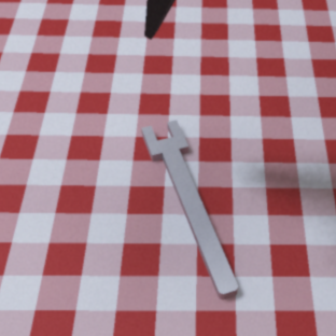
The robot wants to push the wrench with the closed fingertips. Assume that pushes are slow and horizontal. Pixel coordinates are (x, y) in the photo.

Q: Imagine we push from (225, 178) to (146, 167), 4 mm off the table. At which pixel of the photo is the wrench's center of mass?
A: (187, 194)

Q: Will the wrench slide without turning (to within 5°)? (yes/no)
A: no
